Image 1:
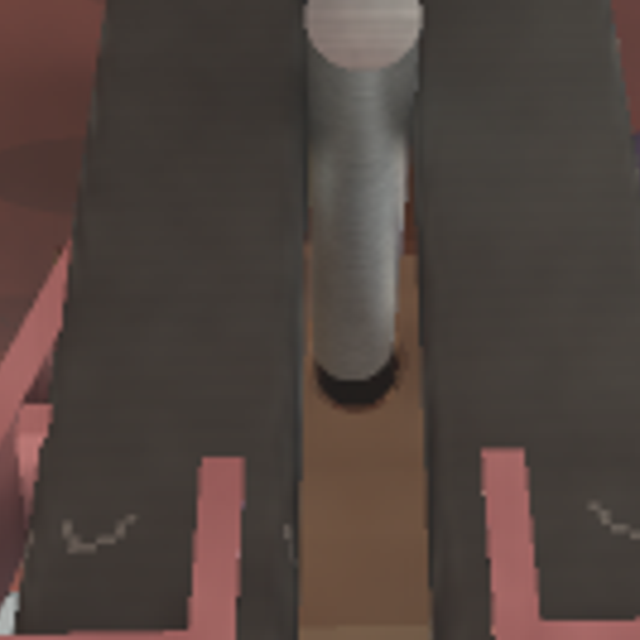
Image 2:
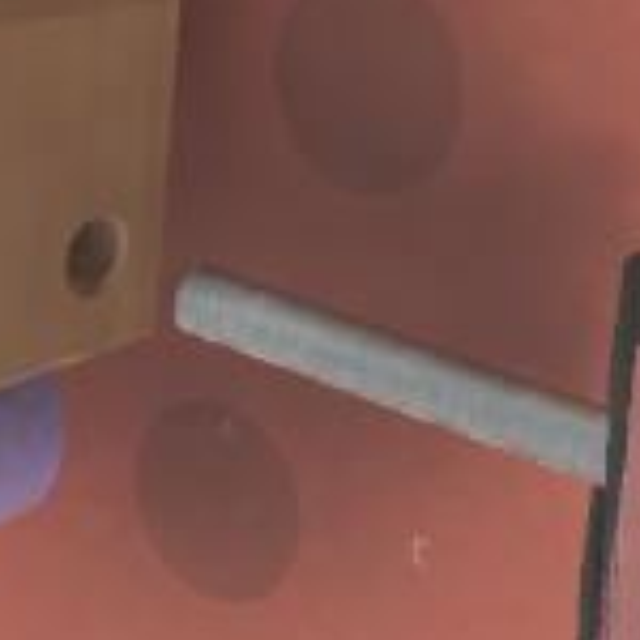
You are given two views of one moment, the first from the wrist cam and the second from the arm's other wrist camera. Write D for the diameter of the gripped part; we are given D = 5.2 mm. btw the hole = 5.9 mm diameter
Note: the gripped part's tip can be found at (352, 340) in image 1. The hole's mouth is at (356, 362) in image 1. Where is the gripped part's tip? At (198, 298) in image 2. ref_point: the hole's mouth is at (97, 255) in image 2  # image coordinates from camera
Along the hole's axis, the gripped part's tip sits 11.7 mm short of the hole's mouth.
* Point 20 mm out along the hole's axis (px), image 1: (354, 273)
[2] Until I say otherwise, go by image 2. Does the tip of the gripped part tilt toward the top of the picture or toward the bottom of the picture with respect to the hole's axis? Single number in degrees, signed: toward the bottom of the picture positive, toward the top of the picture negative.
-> -1
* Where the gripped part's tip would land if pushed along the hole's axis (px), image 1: (353, 388)
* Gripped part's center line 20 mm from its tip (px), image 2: (414, 377)
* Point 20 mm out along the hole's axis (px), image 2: (299, 324)
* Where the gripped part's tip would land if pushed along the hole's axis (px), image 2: (81, 258)
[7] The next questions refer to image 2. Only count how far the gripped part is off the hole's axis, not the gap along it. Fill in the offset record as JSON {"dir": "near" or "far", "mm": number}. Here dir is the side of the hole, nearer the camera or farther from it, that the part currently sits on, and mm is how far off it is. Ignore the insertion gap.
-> {"dir": "near", "mm": 1.7}
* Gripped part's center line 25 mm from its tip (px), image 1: (356, 212)
